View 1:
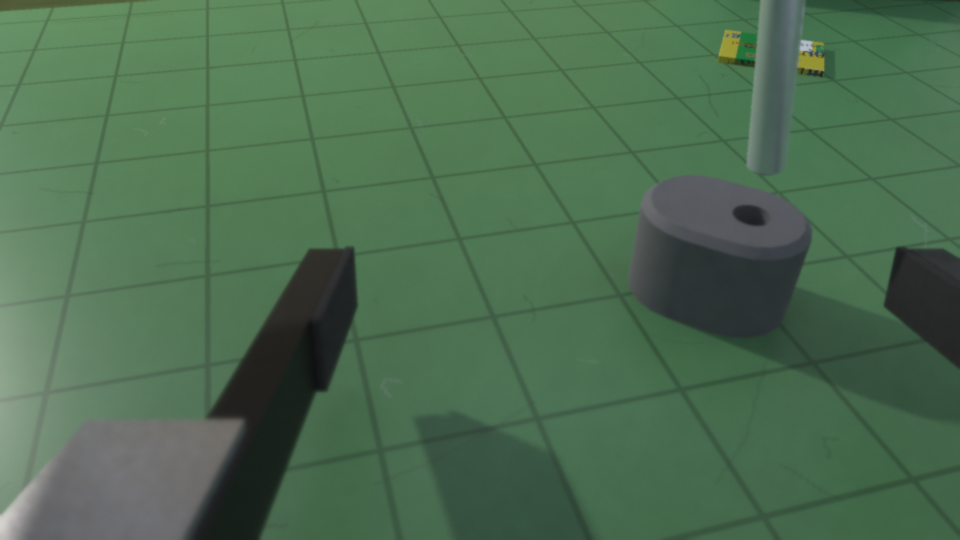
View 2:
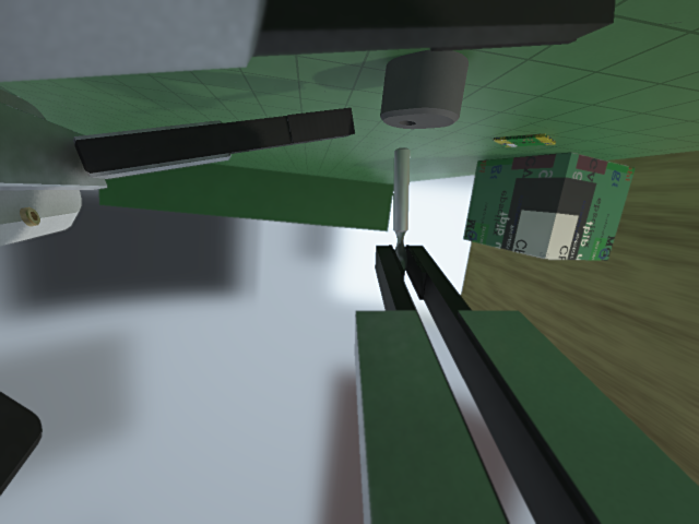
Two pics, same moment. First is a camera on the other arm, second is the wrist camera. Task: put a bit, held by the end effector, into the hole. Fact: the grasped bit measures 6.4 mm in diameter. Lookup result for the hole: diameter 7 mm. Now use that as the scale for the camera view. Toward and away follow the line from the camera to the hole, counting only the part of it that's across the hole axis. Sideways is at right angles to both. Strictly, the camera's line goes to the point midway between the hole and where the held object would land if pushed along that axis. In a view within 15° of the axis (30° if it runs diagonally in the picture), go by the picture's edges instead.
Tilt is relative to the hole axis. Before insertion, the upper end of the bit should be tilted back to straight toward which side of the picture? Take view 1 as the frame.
Right

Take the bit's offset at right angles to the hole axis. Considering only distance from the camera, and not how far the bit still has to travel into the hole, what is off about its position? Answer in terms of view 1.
It is too close to the camera

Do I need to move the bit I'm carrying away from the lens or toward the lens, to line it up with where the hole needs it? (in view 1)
I need to move it away from the lens.
